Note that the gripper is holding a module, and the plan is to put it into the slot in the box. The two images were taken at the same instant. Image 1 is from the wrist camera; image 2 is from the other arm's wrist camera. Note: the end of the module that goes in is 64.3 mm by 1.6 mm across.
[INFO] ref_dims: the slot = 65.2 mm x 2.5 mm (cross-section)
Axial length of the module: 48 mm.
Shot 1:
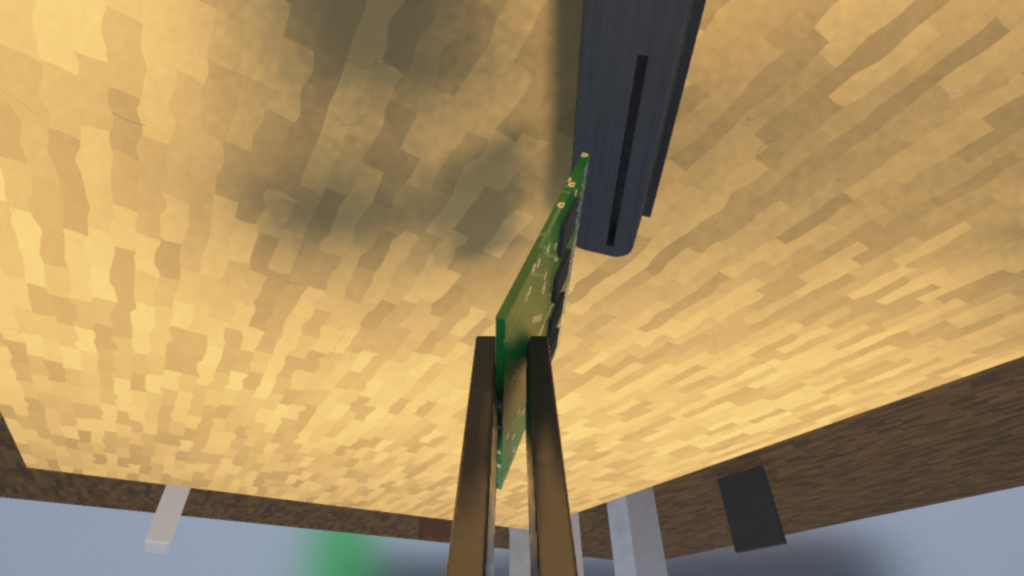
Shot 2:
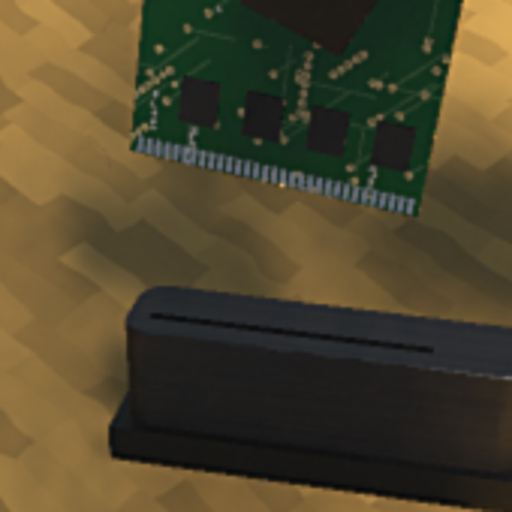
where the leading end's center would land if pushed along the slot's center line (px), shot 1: [601, 179]
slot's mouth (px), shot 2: [289, 332]
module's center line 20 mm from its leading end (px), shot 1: [544, 320]
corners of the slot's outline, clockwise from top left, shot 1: [637, 55], [648, 57], [613, 246], [606, 244]
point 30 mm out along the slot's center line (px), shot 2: [292, 211]
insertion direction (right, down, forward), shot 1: [0.34, -0.76, 0.56]
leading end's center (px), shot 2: [272, 182]
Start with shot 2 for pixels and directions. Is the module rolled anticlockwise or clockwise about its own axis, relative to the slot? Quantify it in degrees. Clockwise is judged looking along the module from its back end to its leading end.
1.3 degrees clockwise
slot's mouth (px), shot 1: [623, 168]
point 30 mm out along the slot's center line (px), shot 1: [597, 244]
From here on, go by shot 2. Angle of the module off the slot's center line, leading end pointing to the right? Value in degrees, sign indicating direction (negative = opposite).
-6.8
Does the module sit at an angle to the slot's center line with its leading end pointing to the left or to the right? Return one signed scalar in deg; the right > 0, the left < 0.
-6.8
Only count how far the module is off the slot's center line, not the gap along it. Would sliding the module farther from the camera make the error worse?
Yes
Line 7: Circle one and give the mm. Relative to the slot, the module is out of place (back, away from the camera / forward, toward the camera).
Back, away from the camera, 7 mm
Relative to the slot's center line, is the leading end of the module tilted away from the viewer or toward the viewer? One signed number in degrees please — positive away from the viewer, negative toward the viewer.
+0.2
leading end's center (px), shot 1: [569, 263]
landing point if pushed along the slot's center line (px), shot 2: [270, 317]
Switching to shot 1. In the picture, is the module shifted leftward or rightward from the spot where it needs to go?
It's shifted leftward.
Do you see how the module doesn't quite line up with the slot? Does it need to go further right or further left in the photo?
It needs to go further right.
